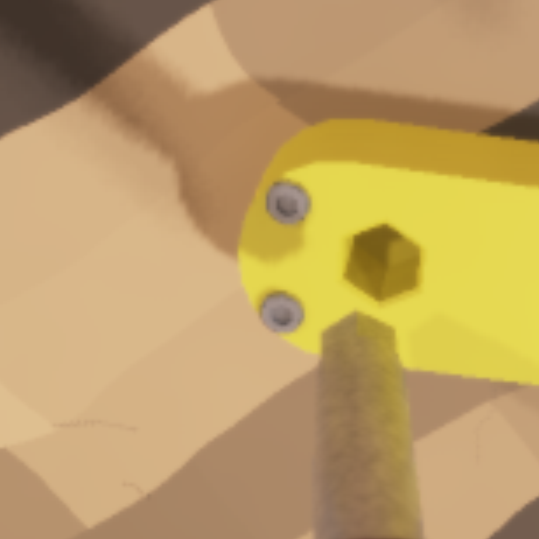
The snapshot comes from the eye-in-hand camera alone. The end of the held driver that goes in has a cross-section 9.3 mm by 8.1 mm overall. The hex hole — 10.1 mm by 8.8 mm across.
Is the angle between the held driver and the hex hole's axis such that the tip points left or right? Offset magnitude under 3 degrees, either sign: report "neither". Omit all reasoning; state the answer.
Left
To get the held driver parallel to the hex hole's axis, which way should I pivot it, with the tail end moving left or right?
Left
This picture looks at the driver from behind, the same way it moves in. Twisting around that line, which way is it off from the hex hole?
Counterclockwise.
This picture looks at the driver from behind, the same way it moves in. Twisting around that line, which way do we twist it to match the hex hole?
Clockwise.
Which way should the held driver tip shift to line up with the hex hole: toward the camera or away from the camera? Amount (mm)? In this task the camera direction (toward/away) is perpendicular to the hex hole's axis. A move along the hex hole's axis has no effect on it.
Toward, 1.9 mm
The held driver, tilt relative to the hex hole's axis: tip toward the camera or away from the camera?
Away
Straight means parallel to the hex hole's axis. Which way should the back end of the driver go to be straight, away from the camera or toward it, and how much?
Away from the camera, 9.4 degrees.
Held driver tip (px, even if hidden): [358, 348]
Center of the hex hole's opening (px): [381, 265]
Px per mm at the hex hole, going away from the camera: 7.9
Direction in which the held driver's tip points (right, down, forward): [-0.14, -0.41, 0.90]
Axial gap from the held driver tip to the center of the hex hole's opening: 18.5 mm
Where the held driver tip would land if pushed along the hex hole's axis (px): [377, 279]
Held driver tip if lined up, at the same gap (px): [362, 333]
